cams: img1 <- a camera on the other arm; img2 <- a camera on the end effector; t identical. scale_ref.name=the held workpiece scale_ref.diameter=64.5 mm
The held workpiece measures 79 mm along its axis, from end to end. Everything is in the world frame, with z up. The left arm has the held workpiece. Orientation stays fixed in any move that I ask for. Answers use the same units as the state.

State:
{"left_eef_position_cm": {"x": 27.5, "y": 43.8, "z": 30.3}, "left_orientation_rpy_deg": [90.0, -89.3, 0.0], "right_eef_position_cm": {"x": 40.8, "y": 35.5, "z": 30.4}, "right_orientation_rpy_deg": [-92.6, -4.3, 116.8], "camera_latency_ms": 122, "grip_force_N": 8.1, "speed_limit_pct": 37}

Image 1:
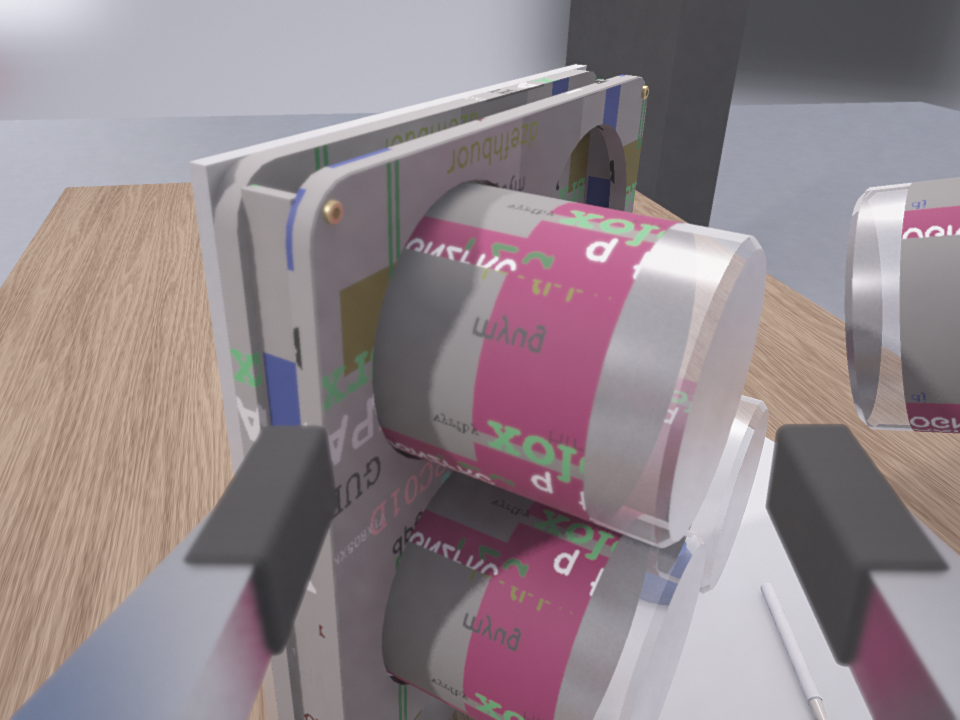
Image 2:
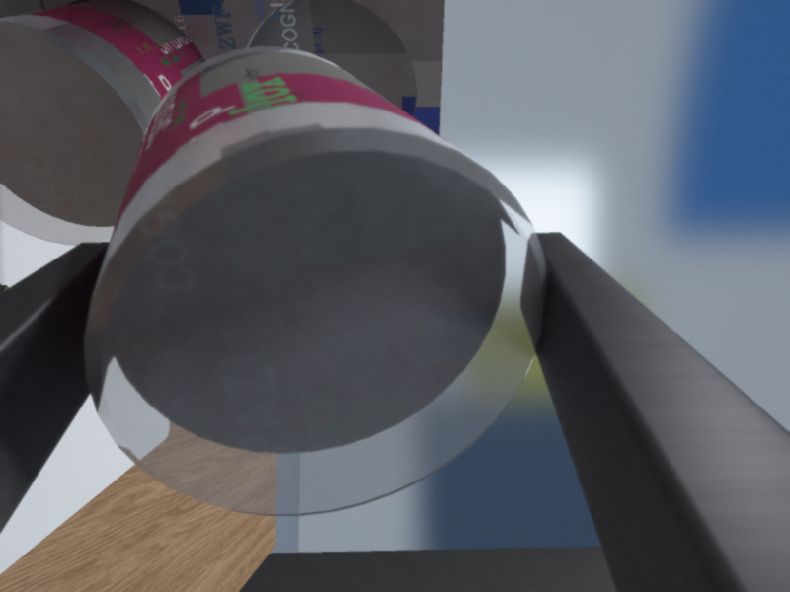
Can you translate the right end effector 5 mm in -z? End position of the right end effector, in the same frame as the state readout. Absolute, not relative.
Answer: {"x": 40.8, "y": 35.5, "z": 29.9}
